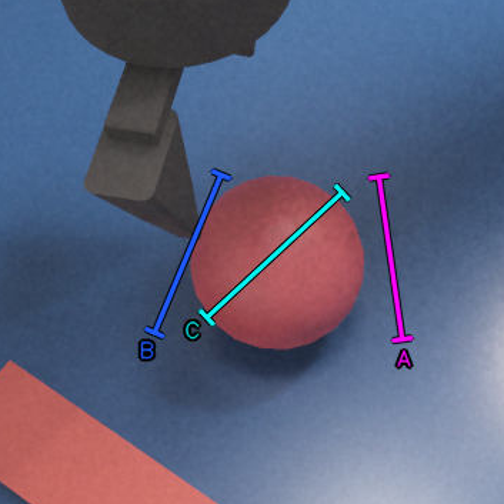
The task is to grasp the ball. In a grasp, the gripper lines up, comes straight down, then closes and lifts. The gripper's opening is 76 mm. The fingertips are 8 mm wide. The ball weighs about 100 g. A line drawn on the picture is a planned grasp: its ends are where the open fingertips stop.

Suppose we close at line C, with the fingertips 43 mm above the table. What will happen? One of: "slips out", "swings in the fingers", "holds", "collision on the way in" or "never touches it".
holds
